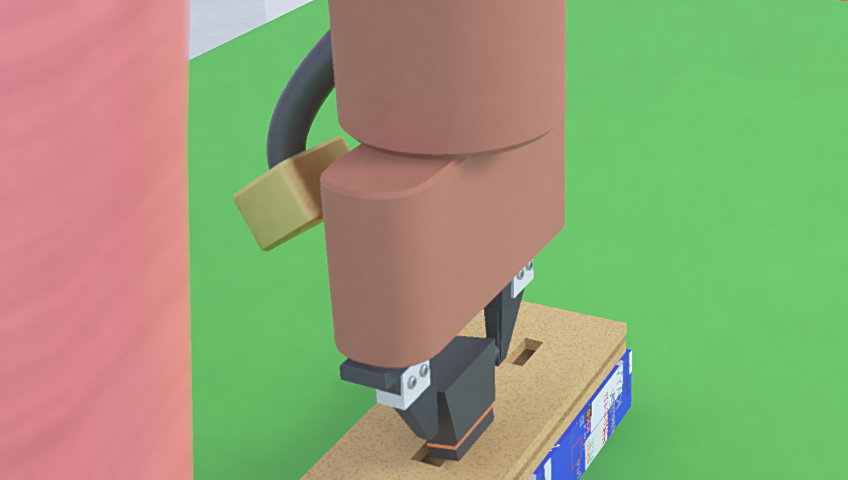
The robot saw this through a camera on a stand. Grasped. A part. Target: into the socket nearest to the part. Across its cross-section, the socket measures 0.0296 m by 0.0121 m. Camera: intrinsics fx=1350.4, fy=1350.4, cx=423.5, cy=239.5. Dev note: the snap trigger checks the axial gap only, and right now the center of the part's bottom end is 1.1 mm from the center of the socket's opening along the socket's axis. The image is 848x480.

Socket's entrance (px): [444, 441]

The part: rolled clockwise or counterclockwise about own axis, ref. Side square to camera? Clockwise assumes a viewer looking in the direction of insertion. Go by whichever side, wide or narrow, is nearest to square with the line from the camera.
Clockwise
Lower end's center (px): [463, 439]
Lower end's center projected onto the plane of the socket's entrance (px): [463, 441]
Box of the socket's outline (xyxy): [410, 416, 477, 467]

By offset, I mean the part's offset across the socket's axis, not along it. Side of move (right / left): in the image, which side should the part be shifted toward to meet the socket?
Left

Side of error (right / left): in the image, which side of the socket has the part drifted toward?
Right
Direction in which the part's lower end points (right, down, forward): [0.19, 0.91, 0.37]

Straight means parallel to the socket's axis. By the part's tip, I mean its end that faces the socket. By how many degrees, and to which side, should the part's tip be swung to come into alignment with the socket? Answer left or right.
8 degrees, left

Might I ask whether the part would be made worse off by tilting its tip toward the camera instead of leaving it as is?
Yes

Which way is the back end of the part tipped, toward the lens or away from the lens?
Away from the lens
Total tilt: 9°
